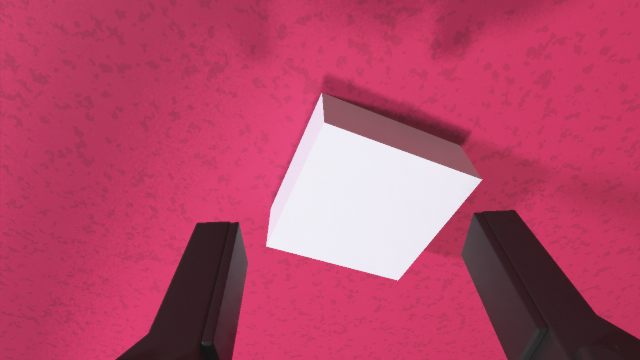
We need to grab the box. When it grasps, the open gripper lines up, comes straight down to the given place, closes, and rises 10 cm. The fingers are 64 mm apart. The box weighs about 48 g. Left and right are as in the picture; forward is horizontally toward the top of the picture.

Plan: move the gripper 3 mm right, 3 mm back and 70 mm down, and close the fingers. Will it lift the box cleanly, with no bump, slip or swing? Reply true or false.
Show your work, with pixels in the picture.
Open fingertips: [274, 131] and [417, 125]
Their height above the table: 21 mm
Way in: clear.
The fingers overlap it by 9 mm from their tips.
They meet a corner or a slope.
That's too steep for friction to hold.
Answer: false
